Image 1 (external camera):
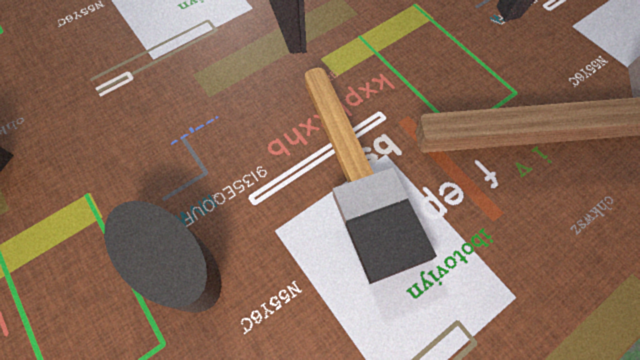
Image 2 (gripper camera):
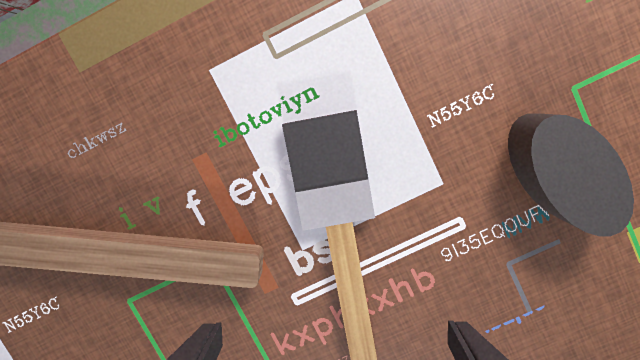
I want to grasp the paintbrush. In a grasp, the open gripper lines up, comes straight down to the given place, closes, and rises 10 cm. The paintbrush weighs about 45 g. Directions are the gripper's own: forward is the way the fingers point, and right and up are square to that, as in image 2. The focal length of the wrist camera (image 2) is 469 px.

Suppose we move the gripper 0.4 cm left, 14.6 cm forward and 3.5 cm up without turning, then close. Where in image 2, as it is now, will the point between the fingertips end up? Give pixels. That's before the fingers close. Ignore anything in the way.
(326, 175)

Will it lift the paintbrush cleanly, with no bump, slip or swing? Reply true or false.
true
